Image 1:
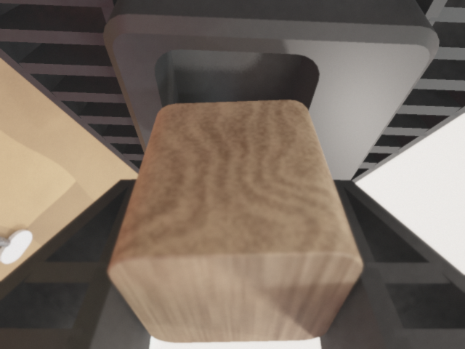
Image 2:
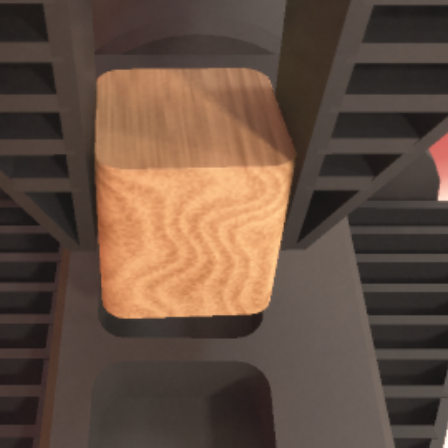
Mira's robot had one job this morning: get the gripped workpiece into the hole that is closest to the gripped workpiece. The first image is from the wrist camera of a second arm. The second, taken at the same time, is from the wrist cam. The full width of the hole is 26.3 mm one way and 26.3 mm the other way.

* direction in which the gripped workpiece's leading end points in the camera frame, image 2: [-0.02, 0.76, 0.65]

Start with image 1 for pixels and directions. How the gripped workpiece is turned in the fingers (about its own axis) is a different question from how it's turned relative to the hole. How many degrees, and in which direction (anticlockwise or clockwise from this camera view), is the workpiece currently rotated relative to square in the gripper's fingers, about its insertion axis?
2°, anticlockwise

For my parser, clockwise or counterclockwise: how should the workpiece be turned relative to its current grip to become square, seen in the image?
clockwise
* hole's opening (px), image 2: (180, 266)
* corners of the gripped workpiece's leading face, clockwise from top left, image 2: (103, 209), (247, 205), (274, 314), (102, 320)
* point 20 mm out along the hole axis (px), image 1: (232, 214)

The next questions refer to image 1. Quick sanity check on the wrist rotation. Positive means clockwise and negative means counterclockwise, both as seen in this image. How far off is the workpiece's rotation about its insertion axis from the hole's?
-4°

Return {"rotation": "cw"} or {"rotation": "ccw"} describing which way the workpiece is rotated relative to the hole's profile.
{"rotation": "ccw"}
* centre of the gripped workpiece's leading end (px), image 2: (181, 257)
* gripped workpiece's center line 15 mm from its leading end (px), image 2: (185, 179)
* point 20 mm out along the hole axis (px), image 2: (182, 189)

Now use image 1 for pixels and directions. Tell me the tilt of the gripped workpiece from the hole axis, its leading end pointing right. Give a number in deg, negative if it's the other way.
-2

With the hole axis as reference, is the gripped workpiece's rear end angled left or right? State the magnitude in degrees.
2° right
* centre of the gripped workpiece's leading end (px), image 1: (234, 161)

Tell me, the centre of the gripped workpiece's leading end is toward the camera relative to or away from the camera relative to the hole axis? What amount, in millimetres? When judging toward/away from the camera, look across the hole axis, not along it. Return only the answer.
3.4 mm away

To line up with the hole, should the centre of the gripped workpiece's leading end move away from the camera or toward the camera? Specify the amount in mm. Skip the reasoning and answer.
3.4 mm toward
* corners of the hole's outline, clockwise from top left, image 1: (148, 48), (327, 55), (291, 160), (173, 156)
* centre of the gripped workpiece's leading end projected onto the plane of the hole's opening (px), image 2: (180, 284)

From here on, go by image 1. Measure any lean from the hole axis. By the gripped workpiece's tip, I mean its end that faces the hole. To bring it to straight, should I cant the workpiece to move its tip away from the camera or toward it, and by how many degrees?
Tip toward the camera, 12°
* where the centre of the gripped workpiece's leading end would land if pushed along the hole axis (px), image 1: (234, 128)
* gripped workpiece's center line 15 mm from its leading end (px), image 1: (235, 231)
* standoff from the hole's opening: 7.8 mm
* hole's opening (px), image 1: (235, 116)
